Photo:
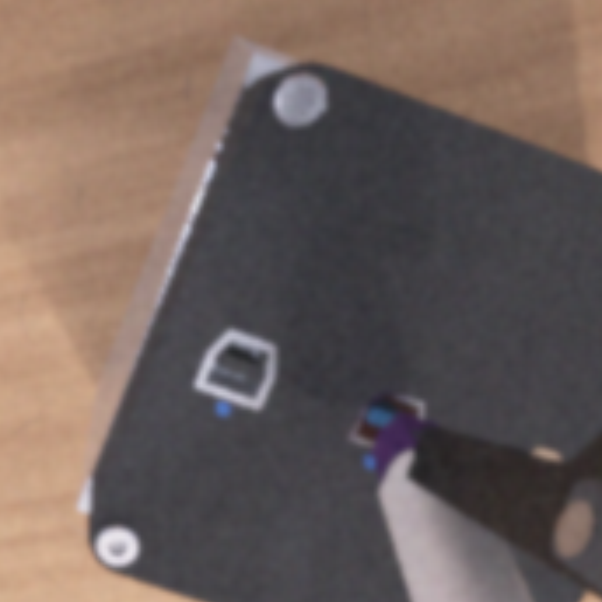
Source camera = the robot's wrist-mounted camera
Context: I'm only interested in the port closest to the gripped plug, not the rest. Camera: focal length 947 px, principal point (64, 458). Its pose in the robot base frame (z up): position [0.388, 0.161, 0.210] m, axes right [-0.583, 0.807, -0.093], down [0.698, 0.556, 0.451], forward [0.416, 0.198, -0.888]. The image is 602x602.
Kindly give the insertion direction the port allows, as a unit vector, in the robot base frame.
[0.13, 0.04, -0.99]
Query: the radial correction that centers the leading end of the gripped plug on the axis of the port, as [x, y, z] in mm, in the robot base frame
[0.3, -0.6, 0.0]
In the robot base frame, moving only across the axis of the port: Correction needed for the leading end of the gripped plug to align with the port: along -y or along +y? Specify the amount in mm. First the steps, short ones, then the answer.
Move right ≈ -0.6 mm, along [-0.59, 0.81, -0.04]
Move toward the bottom of the picture ≈ -0.1 mm, along [0.80, 0.59, 0.12]
y: -0.6 × 0.81 + -0.1 × 0.59 = -0.5 mm
Answer: 0.5 mm -y
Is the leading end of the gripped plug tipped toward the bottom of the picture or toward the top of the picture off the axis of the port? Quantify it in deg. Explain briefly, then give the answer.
Leading end at (406, 437)
30 mm back along its center line: (456, 566)
If it were straight, that would be at (482, 519)
The difference has a component of 50.7 px toward the bottom of the picture
At about 7.89 px/mm, that's 50.7 / 7.89 = 6.4 mm
Its tail end leans asin(6.4 / 30) = 12° that way, so its leading end points toward the top of the picture
Answer: 12 deg up
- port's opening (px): (390, 422)
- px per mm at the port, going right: 6.7
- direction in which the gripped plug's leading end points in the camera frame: [0.11, -0.53, 0.84]
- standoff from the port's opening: 6.4 mm
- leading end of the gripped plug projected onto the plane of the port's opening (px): (394, 423)
